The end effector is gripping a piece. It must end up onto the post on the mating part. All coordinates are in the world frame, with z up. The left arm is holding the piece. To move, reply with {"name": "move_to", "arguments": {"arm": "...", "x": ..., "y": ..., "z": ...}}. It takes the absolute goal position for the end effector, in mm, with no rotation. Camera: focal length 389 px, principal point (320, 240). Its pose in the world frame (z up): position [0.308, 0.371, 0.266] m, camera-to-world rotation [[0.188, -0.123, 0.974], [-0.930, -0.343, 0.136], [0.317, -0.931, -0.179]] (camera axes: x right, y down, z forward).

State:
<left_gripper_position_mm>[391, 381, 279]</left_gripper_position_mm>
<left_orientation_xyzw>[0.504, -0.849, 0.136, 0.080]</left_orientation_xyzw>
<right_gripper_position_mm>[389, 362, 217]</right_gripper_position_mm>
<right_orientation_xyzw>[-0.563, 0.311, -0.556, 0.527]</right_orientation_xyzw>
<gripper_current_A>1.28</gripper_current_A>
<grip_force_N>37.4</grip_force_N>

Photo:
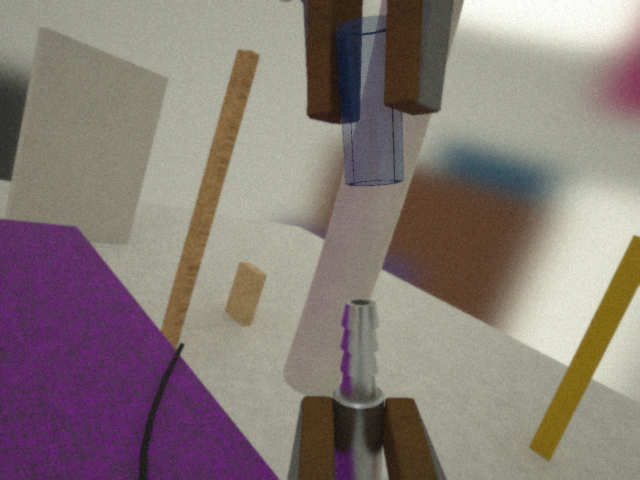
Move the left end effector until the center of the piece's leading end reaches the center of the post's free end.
{"name": "move_to", "arguments": {"arm": "left", "x": 386, "y": 375, "z": 255}}

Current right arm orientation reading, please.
[-0.563, 0.311, -0.556, 0.527]

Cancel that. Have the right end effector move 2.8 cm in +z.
{"name": "move_to", "arguments": {"arm": "right", "x": 389, "y": 362, "z": 245}}
